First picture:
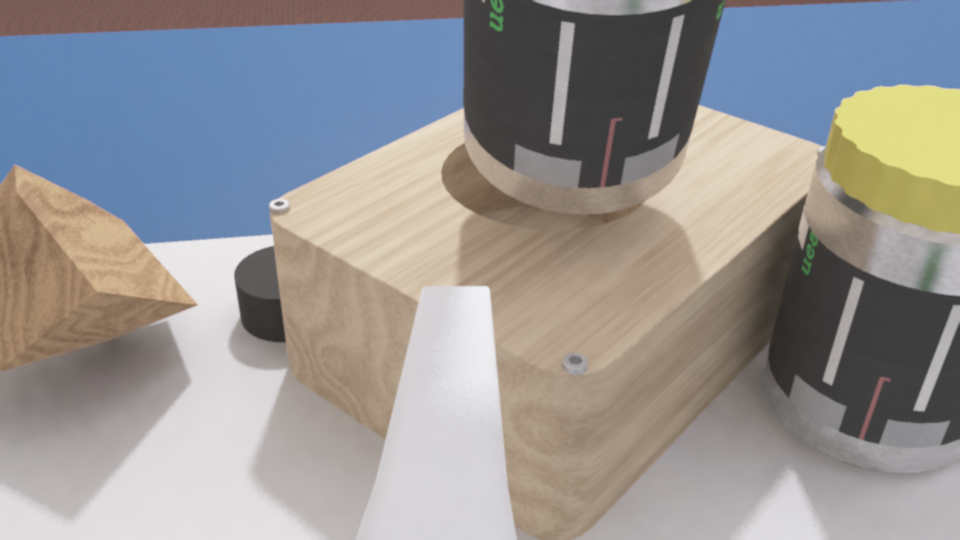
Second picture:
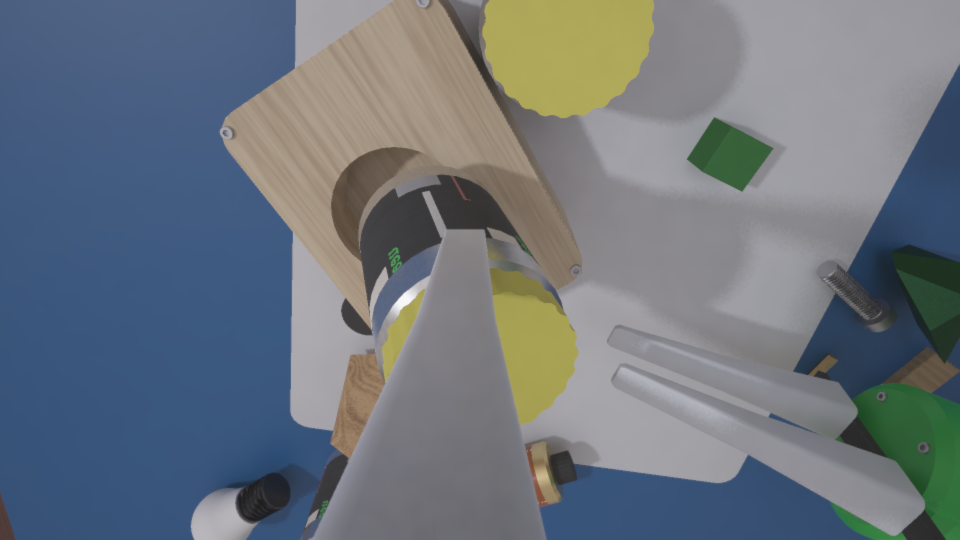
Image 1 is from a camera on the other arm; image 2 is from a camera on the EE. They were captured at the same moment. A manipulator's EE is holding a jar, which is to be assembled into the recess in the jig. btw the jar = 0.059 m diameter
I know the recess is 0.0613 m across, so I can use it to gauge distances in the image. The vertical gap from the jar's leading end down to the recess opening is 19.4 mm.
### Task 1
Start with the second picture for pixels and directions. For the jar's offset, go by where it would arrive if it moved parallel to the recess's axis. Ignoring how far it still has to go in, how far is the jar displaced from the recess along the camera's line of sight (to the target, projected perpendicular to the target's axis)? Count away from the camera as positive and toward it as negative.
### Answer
-6 mm

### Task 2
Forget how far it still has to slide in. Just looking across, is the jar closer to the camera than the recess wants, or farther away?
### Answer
closer

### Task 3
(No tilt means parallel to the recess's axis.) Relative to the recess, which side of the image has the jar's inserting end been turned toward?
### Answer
Left

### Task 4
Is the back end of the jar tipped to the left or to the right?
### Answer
right
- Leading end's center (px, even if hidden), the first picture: [574, 136]
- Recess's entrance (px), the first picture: [546, 173]
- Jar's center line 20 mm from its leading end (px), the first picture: [581, 78]
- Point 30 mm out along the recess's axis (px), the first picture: [552, 76]
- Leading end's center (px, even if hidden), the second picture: [430, 231]
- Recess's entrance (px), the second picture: [399, 214]
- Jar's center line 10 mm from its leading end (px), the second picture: [434, 242]
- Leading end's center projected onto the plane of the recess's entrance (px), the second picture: [434, 214]
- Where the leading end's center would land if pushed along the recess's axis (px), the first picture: [568, 200]

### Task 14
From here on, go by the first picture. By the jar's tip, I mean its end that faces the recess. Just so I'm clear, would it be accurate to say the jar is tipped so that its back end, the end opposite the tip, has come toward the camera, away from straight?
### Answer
Yes

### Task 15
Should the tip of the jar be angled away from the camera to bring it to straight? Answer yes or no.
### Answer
no
